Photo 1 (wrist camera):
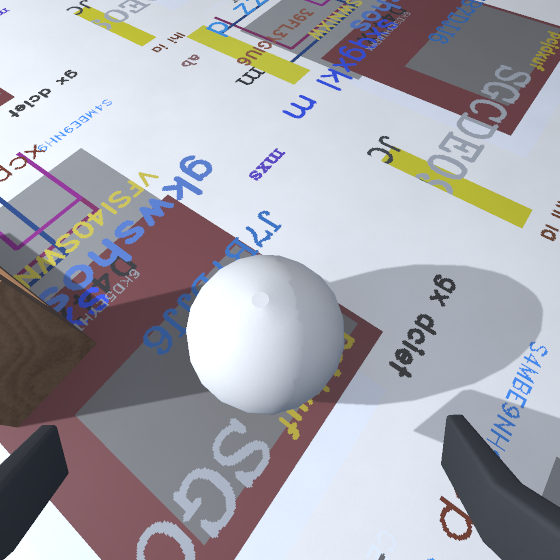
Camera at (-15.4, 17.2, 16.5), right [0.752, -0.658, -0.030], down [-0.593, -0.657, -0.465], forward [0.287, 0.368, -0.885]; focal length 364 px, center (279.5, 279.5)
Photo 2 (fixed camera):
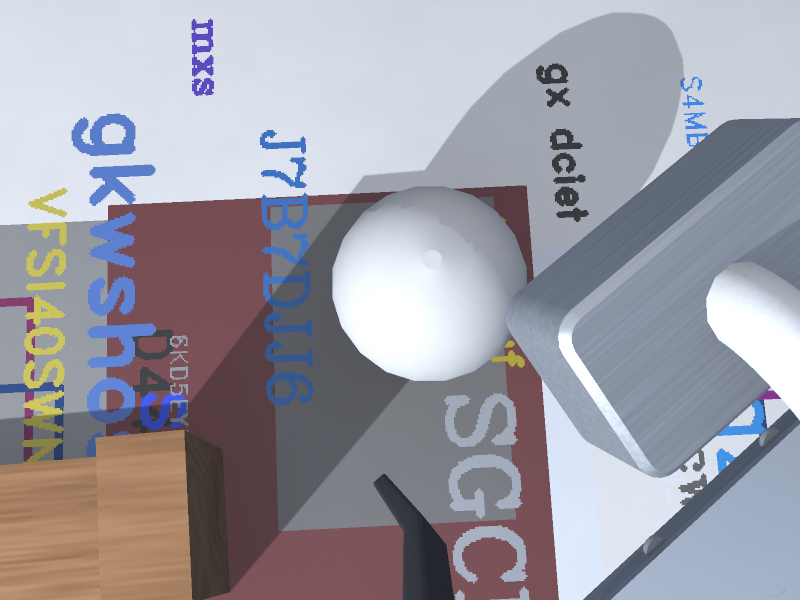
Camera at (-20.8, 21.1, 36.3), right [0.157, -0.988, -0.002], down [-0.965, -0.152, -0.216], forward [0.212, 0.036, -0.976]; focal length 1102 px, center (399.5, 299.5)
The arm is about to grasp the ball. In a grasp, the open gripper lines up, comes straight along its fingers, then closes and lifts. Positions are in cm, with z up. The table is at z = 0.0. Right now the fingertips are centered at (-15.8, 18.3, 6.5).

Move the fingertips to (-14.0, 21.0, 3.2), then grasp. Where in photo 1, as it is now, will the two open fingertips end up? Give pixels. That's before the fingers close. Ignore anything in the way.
(124, 361) and (382, 354)

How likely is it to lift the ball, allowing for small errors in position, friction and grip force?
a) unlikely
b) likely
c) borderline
b
